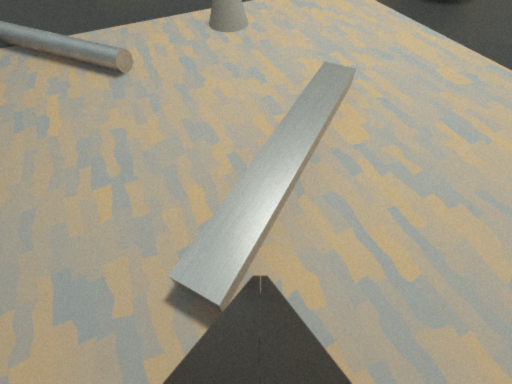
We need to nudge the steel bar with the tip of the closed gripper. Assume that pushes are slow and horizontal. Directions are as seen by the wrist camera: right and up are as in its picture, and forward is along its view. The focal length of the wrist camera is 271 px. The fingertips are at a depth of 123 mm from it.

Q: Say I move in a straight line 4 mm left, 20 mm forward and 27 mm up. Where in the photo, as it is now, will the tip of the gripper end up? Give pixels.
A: (252, 215)

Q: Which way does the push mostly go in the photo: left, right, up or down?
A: up

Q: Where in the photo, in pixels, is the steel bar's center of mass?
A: (288, 150)

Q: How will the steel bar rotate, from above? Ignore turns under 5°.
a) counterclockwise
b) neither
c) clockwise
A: c

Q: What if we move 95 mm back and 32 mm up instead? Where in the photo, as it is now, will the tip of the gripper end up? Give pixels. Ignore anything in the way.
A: (274, 260)
